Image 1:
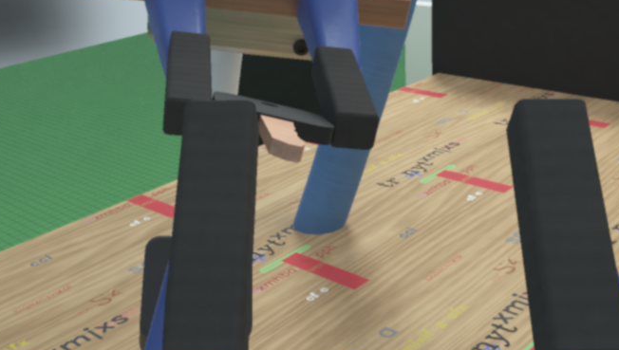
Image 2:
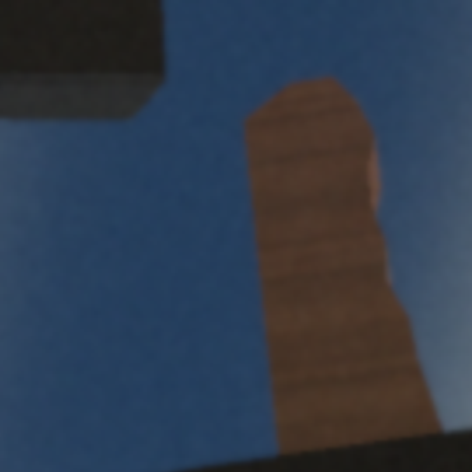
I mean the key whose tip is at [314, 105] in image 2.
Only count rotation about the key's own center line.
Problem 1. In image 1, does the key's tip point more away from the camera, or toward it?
toward
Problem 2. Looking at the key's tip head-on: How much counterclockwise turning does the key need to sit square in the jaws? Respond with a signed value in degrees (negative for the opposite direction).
8.0
